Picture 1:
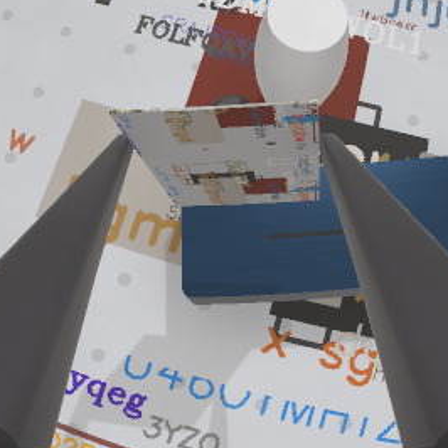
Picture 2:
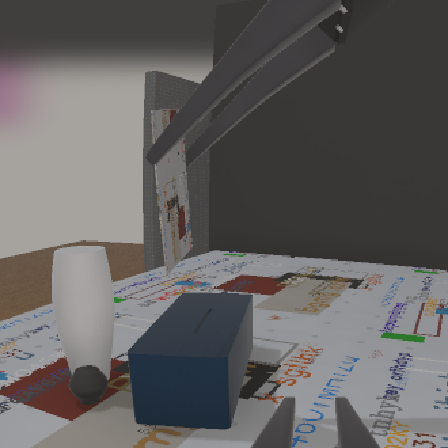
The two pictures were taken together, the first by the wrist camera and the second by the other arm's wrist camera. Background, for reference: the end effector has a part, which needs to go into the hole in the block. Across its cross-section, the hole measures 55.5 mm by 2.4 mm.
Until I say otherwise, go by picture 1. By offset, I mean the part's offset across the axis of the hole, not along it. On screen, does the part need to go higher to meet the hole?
No

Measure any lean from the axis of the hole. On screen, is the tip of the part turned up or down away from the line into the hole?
down

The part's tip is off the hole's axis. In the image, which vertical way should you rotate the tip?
Up

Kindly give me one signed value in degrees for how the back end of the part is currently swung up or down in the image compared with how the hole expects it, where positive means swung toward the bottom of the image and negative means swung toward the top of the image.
-3.0°

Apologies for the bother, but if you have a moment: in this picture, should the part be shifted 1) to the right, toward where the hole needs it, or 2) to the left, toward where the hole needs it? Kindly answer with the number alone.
1

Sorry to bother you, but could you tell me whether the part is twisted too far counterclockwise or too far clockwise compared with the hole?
Clockwise

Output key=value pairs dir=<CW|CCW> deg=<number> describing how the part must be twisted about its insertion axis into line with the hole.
dir=CCW deg=1.8

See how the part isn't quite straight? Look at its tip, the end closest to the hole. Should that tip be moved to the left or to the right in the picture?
Left

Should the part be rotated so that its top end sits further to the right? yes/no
yes

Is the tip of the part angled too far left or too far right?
Too far right
